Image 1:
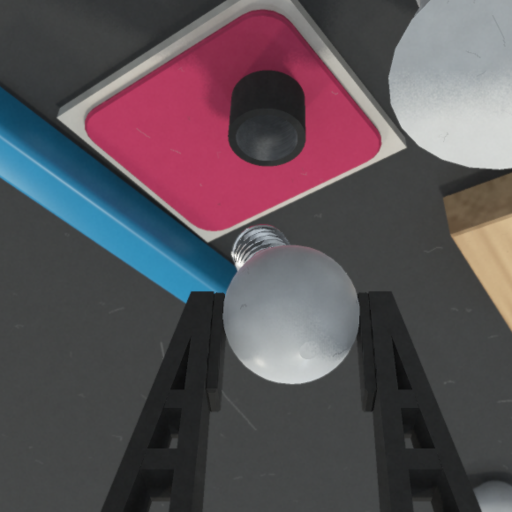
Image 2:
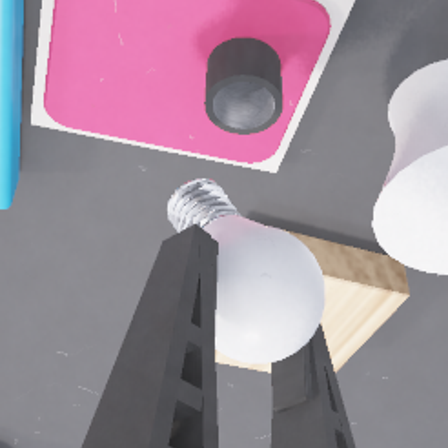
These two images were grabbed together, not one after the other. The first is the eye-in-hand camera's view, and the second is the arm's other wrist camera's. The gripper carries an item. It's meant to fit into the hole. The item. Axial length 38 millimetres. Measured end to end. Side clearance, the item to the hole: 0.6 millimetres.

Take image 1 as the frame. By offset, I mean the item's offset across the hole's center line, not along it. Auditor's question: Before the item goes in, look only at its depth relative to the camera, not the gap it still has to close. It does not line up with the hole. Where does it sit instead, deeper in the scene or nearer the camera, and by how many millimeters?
Deeper in the scene, 11.9 mm
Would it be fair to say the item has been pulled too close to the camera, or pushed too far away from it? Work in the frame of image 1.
pushed
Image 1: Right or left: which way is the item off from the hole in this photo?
It's off to the left.
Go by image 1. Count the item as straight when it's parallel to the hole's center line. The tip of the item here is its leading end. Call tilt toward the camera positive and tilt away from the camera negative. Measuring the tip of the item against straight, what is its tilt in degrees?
-26°
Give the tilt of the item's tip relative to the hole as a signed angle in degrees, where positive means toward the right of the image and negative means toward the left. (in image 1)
-13°
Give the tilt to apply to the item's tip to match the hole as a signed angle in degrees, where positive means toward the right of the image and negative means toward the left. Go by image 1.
+13°
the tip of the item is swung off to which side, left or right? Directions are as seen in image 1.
left
